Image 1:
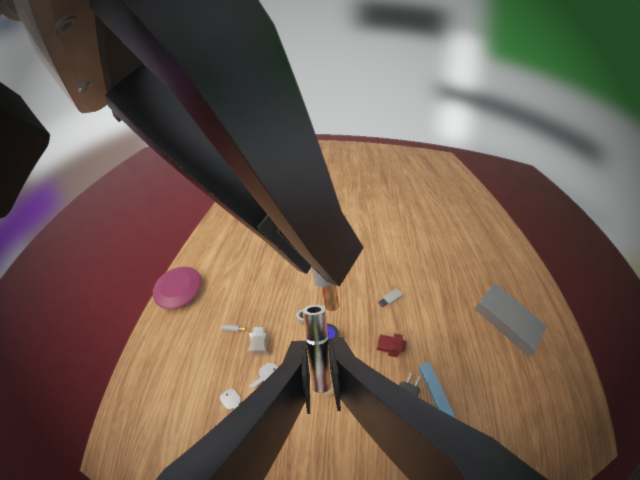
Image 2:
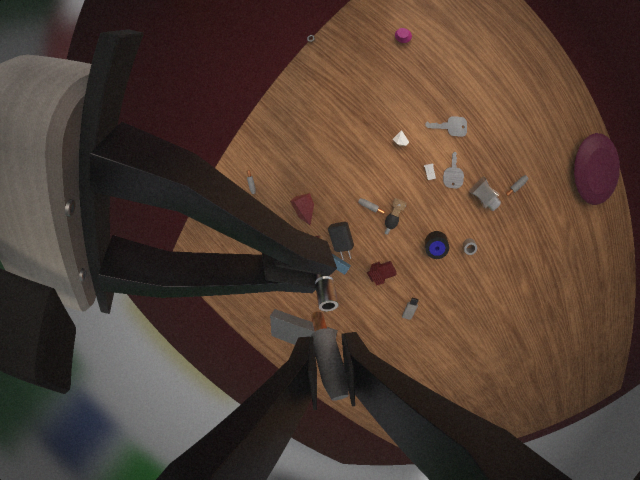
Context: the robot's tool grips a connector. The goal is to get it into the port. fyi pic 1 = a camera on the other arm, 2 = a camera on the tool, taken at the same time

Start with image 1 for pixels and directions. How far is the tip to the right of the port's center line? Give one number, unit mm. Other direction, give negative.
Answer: 7.2

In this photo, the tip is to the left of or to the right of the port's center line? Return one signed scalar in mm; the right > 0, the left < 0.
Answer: 7.2

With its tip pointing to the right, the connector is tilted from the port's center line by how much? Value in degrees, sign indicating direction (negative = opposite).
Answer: 6.3

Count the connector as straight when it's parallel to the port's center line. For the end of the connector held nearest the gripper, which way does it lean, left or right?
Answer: left

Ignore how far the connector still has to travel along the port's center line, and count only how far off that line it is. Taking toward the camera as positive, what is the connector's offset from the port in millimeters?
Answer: 1.4 mm

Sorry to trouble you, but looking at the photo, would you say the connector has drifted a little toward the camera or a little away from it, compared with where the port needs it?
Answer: toward
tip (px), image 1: (332, 309)
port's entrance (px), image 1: (314, 309)
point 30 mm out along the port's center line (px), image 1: (307, 233)
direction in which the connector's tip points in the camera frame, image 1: [0.18, 0.98, 0.12]
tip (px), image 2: (316, 313)
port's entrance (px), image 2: (328, 306)
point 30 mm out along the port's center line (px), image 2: (339, 371)
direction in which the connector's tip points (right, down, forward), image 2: [-0.22, -0.63, 0.75]
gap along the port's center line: 0.4 mm
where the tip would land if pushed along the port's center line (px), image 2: (316, 313)
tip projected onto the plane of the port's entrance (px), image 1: (332, 310)

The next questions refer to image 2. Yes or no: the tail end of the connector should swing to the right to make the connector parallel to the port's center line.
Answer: no
